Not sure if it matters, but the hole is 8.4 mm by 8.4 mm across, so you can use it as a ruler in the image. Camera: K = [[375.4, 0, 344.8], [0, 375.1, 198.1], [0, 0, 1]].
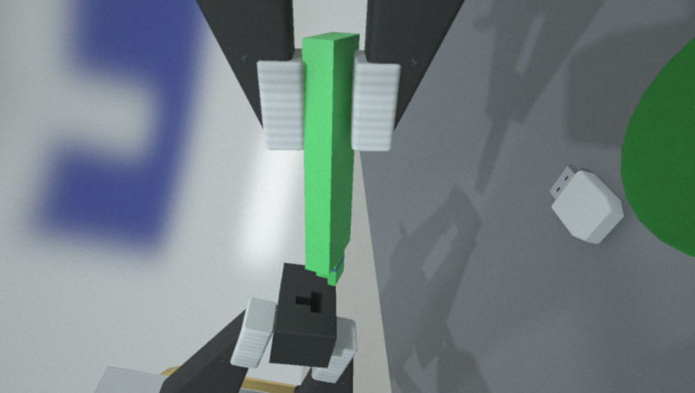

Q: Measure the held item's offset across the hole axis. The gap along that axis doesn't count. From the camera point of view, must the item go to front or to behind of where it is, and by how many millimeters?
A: To front, 2.9 mm

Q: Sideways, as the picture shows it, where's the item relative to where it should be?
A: Too far right

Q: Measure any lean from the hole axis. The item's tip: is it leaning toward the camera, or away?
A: toward

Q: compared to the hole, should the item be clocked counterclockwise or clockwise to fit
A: counterclockwise

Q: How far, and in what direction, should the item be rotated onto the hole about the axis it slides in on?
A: 22.3 degrees counterclockwise

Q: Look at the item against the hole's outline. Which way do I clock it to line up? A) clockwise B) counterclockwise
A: B

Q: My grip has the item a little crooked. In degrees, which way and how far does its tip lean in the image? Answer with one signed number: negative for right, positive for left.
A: -10.2°

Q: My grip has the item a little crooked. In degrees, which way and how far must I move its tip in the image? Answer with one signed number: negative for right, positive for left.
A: 10.2°

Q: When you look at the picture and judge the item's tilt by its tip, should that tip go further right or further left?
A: The tip should go further left.
